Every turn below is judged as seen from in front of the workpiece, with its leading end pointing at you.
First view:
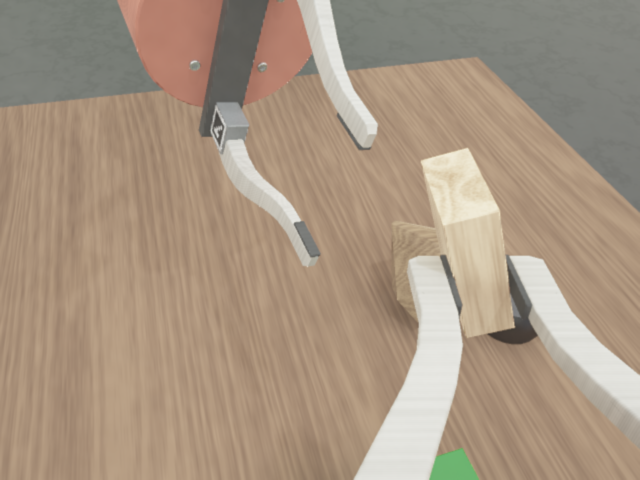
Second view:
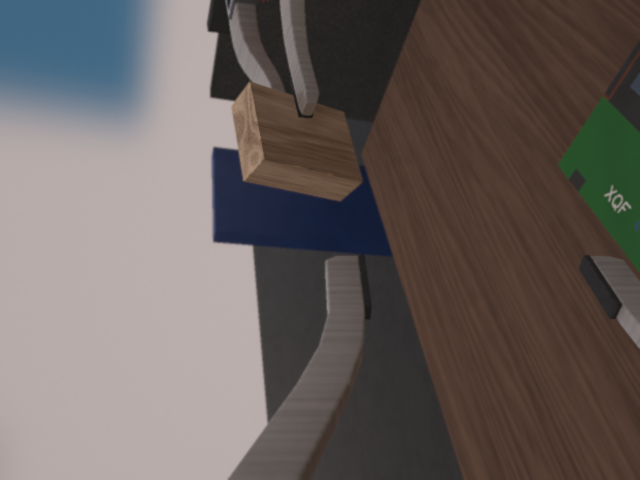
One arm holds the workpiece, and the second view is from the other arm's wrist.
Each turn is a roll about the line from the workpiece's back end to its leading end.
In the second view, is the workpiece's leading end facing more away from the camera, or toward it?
Toward
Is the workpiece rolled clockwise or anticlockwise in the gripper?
Clockwise
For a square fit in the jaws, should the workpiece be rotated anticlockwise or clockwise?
Anticlockwise
